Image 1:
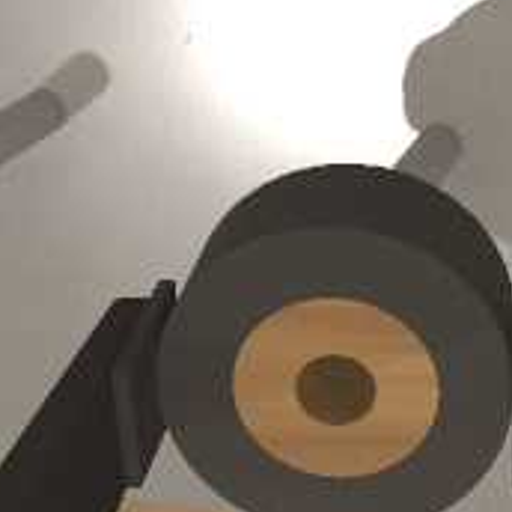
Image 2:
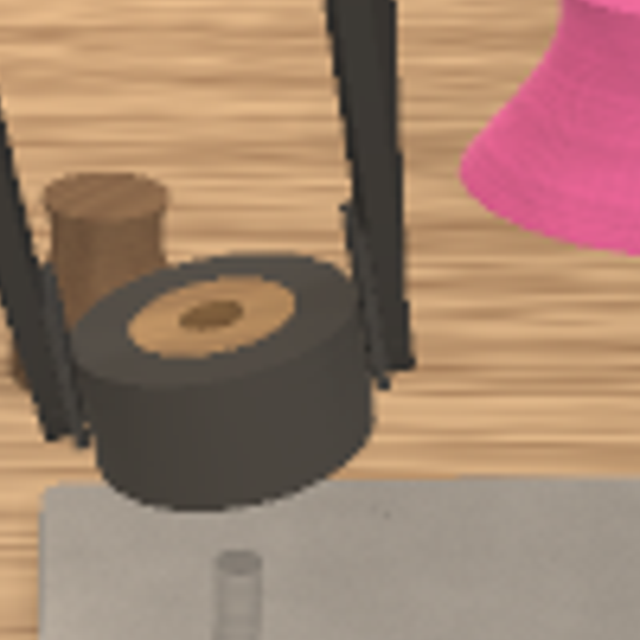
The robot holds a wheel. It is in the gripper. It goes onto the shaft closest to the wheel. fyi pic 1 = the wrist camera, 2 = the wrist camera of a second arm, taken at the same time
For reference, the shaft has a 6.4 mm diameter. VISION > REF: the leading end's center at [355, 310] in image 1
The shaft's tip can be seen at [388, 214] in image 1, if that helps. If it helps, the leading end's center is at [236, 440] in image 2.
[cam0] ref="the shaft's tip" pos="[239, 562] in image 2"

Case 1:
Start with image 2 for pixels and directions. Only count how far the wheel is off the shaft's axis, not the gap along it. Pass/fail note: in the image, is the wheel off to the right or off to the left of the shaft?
Off to the left
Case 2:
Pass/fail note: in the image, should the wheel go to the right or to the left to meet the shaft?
To the right
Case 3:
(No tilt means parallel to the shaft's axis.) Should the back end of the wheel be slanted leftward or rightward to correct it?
It should be slanted rightward.
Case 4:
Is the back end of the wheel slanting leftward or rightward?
It slants leftward.
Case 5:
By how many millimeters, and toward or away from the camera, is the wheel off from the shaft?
5.6 mm away from the camera.
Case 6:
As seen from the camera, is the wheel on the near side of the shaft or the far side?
far
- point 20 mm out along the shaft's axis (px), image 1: [336, 283]
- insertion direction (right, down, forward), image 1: [0.20, -0.38, 0.90]
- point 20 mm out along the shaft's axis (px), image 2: [243, 425]
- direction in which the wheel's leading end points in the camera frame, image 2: [0.18, 0.82, 0.55]
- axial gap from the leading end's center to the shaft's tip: 14.9 mm
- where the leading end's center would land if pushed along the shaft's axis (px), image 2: [233, 539]
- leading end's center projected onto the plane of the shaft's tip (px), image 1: [392, 257]
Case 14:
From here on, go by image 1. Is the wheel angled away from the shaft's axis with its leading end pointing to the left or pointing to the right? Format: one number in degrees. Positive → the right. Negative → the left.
-11
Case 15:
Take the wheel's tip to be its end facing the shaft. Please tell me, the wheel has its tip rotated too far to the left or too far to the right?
Too far to the left.
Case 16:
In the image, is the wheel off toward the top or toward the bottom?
Bottom
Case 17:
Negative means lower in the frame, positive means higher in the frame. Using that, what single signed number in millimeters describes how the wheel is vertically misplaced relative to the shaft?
-5.7 mm
